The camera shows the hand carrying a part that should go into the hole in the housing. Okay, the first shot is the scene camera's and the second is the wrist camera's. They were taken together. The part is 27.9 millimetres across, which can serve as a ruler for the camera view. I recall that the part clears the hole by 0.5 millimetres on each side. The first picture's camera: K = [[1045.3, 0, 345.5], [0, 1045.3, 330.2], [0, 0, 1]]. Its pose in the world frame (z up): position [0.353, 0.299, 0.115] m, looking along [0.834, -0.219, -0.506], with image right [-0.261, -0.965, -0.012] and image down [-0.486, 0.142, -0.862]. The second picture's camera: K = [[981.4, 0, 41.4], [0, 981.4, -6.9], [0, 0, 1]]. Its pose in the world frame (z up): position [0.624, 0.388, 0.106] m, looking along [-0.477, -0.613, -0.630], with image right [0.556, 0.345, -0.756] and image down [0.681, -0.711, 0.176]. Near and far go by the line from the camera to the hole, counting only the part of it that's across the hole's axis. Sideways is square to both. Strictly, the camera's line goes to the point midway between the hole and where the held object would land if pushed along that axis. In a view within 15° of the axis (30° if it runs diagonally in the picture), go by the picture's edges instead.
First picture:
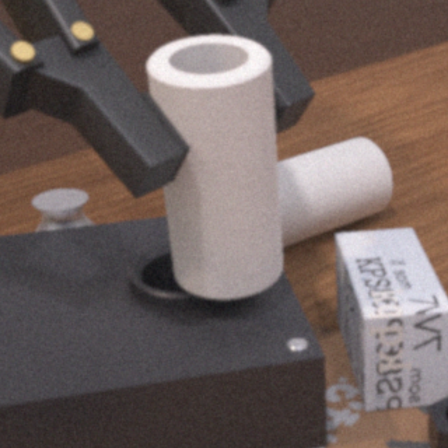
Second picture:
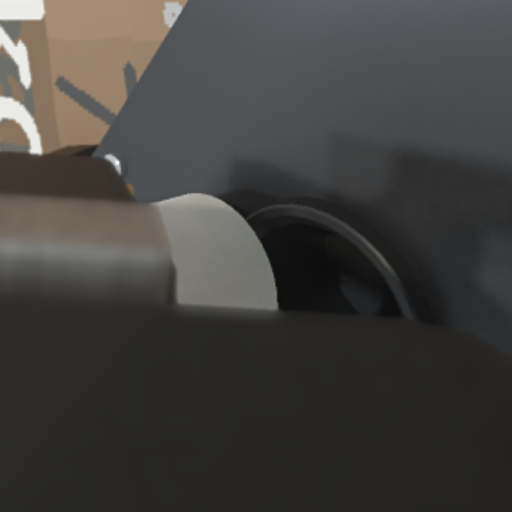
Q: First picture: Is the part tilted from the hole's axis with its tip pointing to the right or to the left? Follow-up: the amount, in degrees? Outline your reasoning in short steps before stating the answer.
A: Tip at (229, 267)
50 mm back along its center line: (211, 86)
If it were straight, that would be at (214, 76)
The difference has a component of 3.9 px to the left
At about 4.33 px/mm, that's 3.9 / 4.33 = 0.9 mm
Its tail end leans asin(0.9 / 50) = 1° that way, so its tip points to the right
Answer: Right, 1°
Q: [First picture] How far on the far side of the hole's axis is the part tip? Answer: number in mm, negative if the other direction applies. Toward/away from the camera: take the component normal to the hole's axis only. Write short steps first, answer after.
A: The first picture: tip at (229, 267), hole at (194, 264)
The second picture: tip at (210, 278), hole at (313, 318)
Let g be the gap along the axis, d the offset away from the first picture's camera, and s the offset to the right in the first picture
s ≈ 9.1 mm
In the first picture it looks -1.4 mm out along the axis: 0.9 g + 0.44 d - 0.01 s = -1.4
In the second picture it looks -13.5 mm across the axis (down is positive): 1.0 d + 0.01 s = -13.5
Solving: g = 5.2 mm, d = -13.6 mm
Answer: -13.6
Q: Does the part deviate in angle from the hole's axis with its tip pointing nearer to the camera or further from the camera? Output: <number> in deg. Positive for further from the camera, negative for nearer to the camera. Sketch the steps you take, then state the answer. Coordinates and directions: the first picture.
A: Tip at (229, 267)
50 mm back along its center line: (211, 86)
If it were straight, that would be at (214, 76)
The difference has a component of 7.7 px nearer to the camera
At about 1.29 px/mm, that's 7.7 / 1.29 = 6.0 mm
Its tail end leans asin(6.0 / 50) = 7° that way, so its tip points further from the camera
Answer: +7
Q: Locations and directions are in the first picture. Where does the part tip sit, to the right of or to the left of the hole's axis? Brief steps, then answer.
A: Tip at (229, 267), hole at (194, 264)
Gap along the axis ≈ 5.3 mm
Pushed straight in, it lands at (230, 285)
Its miss has a component of 34.3 px to the right
Scale that way ≈ 3.78 px/mm
Offset = 34.3 / 3.78 = 9.1 mm
Answer: Right
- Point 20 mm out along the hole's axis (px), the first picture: (187, 196)
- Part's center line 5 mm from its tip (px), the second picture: (188, 286)
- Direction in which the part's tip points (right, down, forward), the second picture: [0.80, -0.07, 0.59]
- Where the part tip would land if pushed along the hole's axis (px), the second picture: (230, 267)
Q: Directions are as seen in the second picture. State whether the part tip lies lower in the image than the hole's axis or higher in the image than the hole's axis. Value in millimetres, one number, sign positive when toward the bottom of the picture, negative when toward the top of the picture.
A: -13.0
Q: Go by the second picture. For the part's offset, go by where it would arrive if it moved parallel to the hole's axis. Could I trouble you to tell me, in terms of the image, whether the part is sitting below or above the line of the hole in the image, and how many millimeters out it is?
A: Above, 13.0 mm
